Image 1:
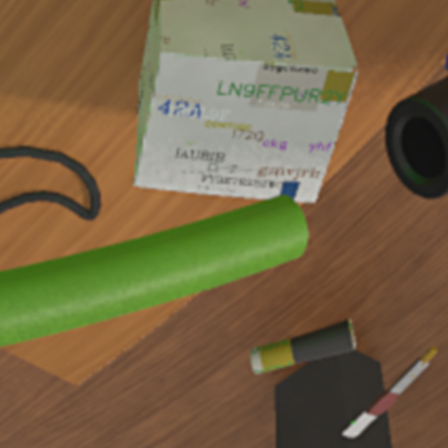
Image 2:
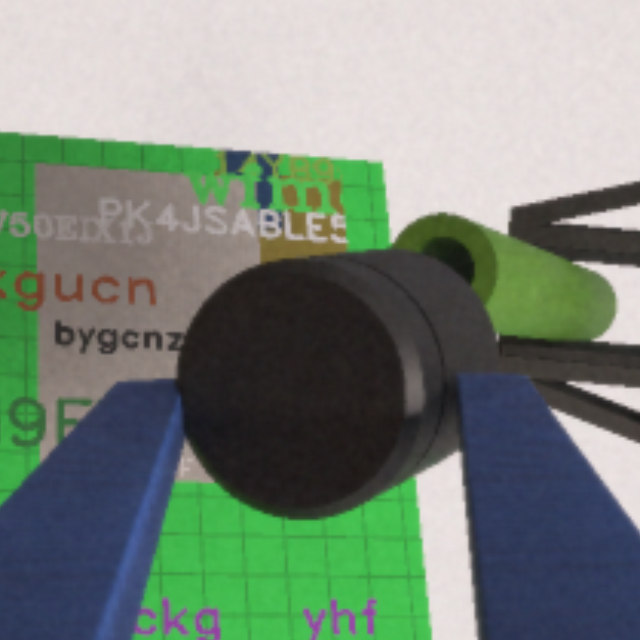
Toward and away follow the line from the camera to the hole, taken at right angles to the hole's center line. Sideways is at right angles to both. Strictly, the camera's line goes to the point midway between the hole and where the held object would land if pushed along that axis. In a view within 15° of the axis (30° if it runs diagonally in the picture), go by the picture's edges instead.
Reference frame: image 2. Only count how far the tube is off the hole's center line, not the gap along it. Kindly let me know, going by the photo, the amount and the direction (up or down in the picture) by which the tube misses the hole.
Up, 6.9 mm
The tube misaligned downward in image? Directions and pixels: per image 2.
No
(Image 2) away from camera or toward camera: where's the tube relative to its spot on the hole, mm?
away from camera, 0.9 mm
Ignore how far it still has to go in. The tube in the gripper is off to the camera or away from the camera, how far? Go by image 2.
Away from the camera, 0.9 mm.
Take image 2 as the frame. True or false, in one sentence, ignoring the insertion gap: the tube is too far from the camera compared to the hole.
True, it is too far from the camera.
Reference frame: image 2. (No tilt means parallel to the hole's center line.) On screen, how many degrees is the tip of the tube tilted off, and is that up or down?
4°, up
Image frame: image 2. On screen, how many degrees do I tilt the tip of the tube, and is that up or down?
4°, down
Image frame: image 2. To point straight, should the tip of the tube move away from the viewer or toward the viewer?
away
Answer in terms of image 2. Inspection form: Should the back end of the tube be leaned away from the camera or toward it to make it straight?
The back end should be leaned 4° toward the camera.
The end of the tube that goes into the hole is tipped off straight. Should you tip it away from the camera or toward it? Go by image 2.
away
